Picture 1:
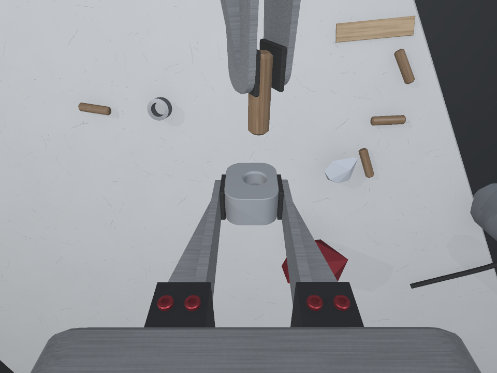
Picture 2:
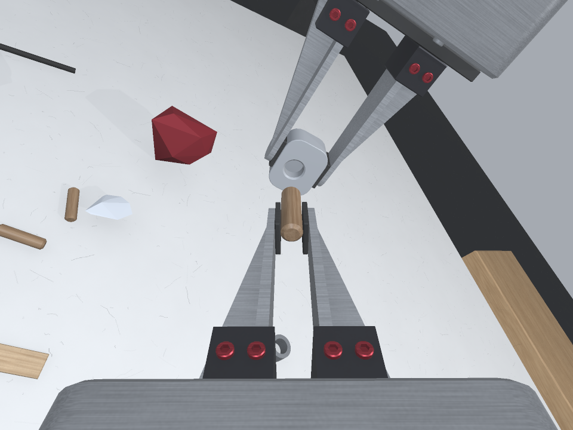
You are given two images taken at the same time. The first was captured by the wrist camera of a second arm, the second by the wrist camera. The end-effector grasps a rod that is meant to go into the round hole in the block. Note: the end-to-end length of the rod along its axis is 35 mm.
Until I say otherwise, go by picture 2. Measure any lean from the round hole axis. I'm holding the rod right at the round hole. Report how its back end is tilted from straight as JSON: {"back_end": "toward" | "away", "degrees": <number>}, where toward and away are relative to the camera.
{"back_end": "toward", "degrees": 1.8}
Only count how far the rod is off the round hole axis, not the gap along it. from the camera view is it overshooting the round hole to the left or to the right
to the left
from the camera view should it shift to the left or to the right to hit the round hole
to the right
